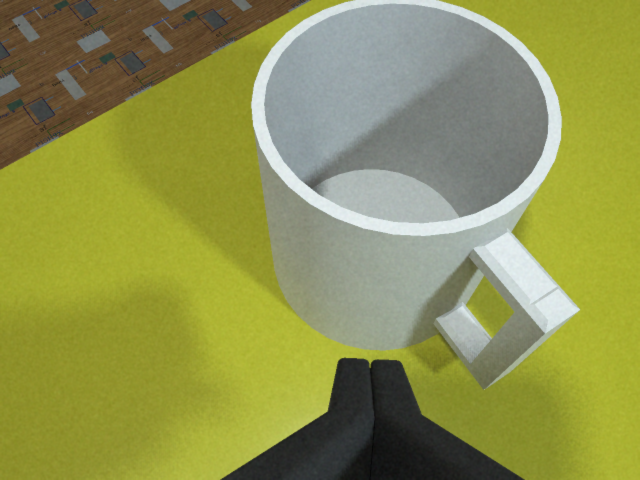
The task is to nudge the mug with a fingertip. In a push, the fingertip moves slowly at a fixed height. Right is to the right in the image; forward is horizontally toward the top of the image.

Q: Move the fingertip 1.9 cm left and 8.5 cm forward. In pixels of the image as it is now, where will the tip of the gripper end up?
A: (290, 101)

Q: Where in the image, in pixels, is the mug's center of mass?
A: (394, 214)

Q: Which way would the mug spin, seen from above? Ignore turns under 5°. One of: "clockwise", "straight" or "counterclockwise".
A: clockwise
